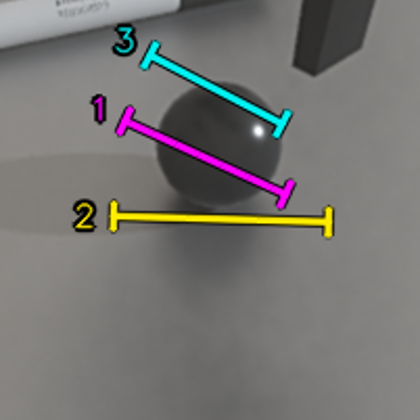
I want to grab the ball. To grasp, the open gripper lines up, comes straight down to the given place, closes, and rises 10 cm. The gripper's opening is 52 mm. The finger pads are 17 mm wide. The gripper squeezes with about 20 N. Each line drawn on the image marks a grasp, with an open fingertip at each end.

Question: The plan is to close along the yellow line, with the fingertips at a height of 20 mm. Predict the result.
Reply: The fingers miss it, and close on air.
